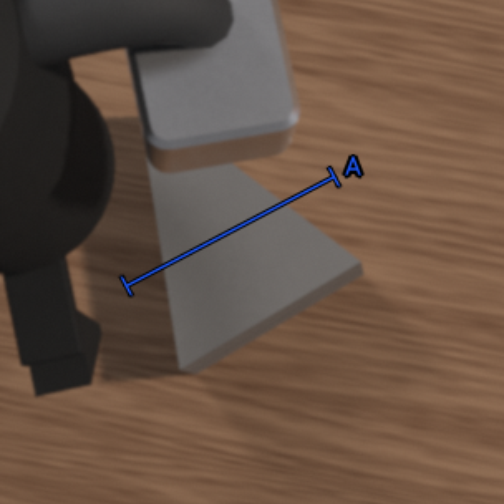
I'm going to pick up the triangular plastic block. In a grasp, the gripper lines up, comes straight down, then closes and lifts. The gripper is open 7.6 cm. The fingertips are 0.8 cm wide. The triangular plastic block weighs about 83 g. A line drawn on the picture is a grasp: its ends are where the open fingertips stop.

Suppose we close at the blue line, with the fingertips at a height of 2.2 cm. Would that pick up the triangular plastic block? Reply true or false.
true
